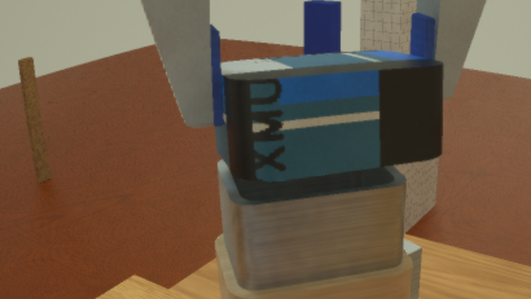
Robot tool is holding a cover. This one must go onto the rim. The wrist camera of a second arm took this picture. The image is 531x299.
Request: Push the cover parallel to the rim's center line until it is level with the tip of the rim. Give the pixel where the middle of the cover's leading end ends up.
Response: (326, 173)

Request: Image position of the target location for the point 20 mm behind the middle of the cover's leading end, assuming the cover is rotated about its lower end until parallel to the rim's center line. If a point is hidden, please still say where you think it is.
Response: (325, 69)

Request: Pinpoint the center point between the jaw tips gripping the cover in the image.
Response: (322, 108)

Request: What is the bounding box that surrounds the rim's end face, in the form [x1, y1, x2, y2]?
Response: [215, 141, 412, 207]

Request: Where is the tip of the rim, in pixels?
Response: (308, 170)

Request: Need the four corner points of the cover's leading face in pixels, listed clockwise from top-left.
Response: (212, 146), (386, 124), (454, 157), (242, 187)

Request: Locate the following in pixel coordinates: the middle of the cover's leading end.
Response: (326, 150)

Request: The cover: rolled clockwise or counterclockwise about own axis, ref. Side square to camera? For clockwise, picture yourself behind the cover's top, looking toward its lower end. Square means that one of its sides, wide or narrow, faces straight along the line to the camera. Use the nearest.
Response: counterclockwise

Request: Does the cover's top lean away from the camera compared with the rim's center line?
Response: yes

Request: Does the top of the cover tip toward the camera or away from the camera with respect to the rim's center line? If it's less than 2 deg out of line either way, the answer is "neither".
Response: away

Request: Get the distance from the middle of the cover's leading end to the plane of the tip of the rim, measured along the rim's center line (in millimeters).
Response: 6.0 mm

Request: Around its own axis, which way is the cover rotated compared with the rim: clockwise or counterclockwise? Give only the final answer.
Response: counterclockwise

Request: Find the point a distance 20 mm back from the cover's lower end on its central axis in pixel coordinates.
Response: (323, 68)

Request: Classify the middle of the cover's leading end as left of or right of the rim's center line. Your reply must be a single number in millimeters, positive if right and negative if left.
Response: 4.3

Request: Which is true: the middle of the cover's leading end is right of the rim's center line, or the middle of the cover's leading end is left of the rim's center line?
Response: right

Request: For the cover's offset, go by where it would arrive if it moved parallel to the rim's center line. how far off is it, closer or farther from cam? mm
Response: closer, 2.1 mm

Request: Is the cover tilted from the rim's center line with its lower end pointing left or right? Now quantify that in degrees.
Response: right, 2 deg

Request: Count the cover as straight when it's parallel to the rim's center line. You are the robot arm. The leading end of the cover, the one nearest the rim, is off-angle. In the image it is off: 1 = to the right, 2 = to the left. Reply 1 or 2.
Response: 1

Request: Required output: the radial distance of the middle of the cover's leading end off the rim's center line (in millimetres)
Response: 4.8 mm
